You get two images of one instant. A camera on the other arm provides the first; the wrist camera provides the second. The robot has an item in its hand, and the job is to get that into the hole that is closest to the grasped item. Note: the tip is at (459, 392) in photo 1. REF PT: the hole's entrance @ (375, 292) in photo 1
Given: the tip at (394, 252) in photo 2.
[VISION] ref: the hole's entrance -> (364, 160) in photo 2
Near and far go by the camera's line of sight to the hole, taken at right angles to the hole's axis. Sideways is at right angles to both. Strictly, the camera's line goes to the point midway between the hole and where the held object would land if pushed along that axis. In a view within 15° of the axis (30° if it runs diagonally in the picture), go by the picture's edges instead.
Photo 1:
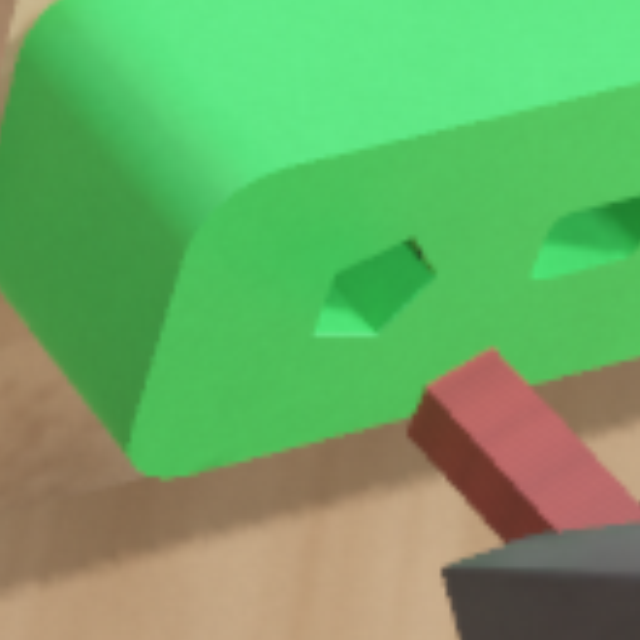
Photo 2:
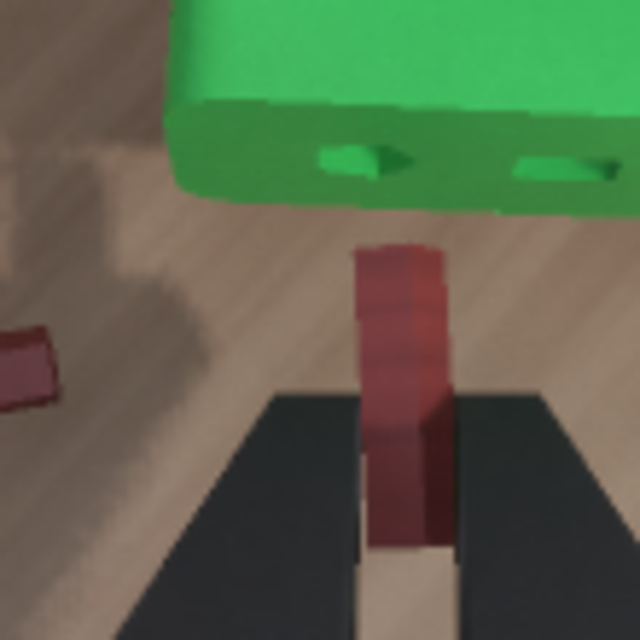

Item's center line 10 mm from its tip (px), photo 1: (555, 497)
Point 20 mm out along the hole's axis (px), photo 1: (554, 493)
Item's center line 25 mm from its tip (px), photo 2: (409, 537)
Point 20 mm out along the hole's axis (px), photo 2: (357, 385)
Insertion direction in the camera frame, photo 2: [0.02, -0.95, 0.30]
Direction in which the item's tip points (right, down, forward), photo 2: [-0.05, -0.97, 0.22]
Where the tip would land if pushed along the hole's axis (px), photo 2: (396, 175)
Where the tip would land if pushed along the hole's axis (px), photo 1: (398, 324)

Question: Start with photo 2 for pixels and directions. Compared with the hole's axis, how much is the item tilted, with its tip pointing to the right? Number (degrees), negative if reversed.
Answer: -5

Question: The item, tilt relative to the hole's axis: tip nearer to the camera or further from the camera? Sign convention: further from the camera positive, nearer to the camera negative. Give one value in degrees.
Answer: -5

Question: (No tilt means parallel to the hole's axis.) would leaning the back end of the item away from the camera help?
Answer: no

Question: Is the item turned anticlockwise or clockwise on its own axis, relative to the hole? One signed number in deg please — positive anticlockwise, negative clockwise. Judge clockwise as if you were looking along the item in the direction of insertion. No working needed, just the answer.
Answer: 4

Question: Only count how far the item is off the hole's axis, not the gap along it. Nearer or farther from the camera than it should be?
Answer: farther
